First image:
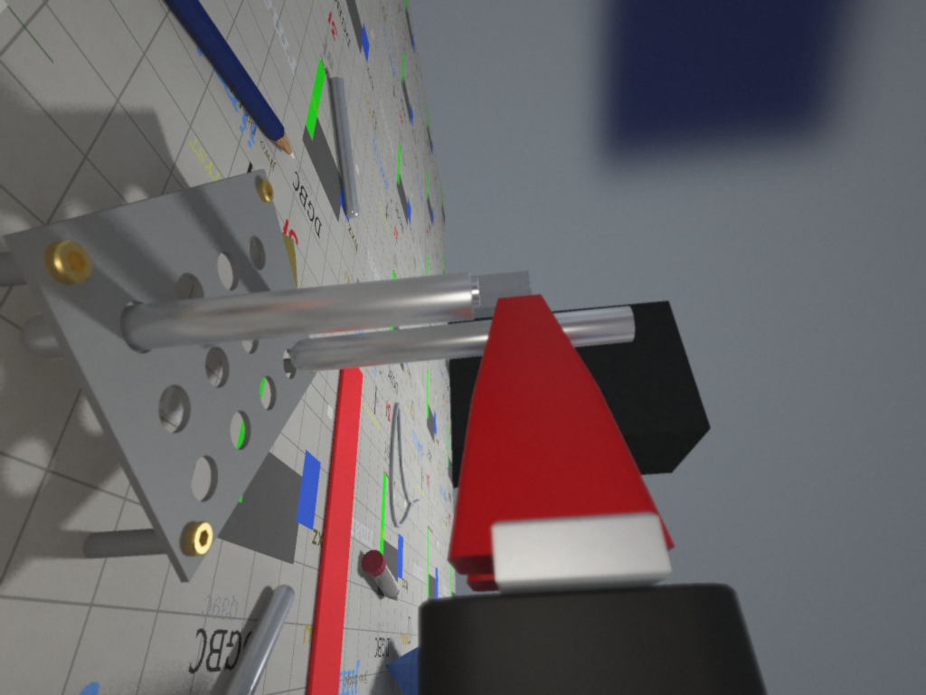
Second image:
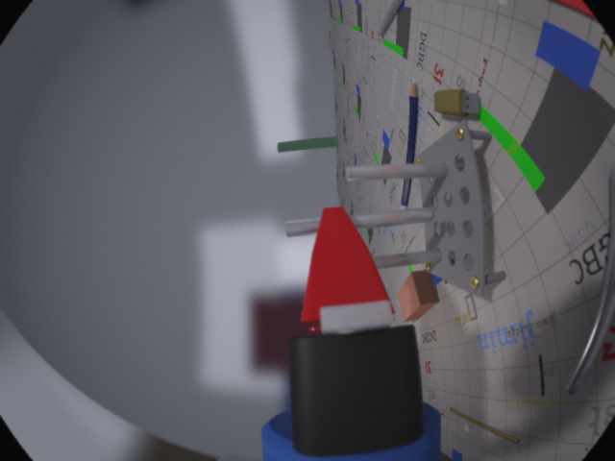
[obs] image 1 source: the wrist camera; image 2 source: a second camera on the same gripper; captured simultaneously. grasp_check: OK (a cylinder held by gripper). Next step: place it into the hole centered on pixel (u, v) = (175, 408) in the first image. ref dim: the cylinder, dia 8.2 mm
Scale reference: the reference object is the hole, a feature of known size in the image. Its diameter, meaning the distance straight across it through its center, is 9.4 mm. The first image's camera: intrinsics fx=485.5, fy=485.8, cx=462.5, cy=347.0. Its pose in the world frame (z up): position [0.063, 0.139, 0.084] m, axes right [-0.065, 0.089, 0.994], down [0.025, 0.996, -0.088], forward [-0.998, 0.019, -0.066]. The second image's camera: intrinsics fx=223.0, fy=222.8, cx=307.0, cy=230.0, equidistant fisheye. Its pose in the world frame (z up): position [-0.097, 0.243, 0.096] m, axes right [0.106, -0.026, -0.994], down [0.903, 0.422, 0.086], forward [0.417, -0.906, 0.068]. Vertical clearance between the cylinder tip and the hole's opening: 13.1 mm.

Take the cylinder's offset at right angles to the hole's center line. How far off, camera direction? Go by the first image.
25 mm too far from the camera.

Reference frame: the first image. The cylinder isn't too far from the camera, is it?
Yes, it is.

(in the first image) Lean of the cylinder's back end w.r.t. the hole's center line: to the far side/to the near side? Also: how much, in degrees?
1.4° to the near side

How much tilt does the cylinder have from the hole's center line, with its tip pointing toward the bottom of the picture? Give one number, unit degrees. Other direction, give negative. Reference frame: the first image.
0.5

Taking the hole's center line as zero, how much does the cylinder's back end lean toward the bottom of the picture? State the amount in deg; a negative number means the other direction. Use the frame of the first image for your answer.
-0.5
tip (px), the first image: (292, 357)
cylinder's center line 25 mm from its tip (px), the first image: (392, 347)
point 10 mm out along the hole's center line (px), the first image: (225, 404)
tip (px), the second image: (433, 214)
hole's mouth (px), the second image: (451, 258)
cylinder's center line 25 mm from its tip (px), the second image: (392, 218)
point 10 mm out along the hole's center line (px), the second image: (438, 260)
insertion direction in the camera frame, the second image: [0.99, -0.09, -0.07]
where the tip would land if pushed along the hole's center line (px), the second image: (452, 212)
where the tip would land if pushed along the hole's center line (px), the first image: (240, 361)

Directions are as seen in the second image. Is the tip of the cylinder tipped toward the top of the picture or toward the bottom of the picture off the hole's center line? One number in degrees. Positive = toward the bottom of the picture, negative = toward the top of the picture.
-1.0
